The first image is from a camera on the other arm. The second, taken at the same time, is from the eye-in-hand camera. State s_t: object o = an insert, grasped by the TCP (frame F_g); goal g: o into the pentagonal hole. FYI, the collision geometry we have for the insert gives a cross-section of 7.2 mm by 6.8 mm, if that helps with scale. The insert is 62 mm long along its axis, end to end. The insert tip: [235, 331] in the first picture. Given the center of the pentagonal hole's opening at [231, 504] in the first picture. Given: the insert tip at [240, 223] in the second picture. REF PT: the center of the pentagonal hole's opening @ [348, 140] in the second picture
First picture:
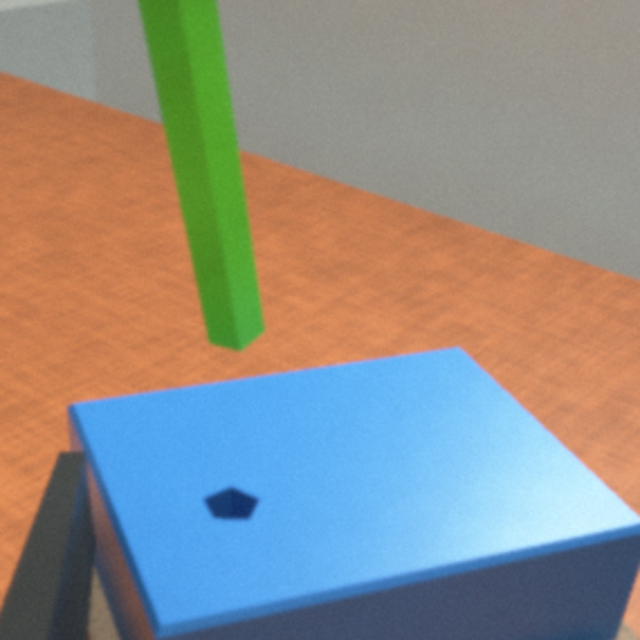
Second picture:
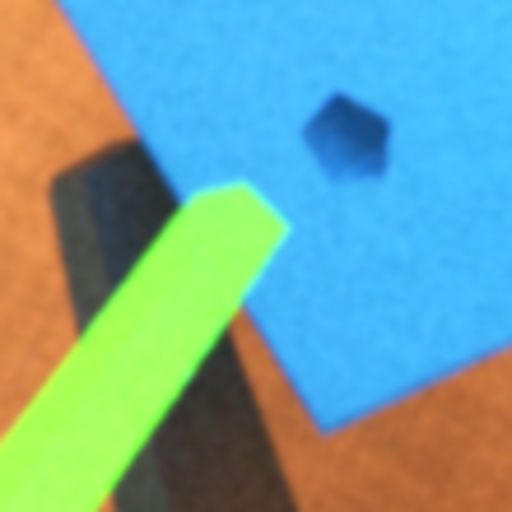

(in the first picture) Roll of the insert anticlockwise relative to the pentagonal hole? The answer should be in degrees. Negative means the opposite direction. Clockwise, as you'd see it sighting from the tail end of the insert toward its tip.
-28

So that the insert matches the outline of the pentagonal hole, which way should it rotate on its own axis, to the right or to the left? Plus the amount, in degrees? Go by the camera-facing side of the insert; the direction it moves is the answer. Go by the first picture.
right, 28 deg

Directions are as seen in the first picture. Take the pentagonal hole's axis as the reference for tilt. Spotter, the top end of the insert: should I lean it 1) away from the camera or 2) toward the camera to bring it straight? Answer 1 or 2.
1

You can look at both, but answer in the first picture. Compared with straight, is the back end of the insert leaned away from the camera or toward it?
Toward the camera

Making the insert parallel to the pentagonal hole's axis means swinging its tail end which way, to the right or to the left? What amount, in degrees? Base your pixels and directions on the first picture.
right, 8 deg
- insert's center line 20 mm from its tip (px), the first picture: [211, 197]
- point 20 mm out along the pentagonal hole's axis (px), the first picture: [234, 379]
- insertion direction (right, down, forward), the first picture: [-0.03, 0.81, 0.58]
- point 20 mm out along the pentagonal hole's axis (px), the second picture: [271, 202]
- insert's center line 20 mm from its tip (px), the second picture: [124, 382]
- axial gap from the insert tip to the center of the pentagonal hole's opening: 26.8 mm
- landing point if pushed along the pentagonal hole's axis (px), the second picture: [347, 139]
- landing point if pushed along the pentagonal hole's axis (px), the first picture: [231, 503]

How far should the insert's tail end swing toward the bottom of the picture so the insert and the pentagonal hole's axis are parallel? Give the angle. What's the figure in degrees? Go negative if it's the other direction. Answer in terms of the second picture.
-17

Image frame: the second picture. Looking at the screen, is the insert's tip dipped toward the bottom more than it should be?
No
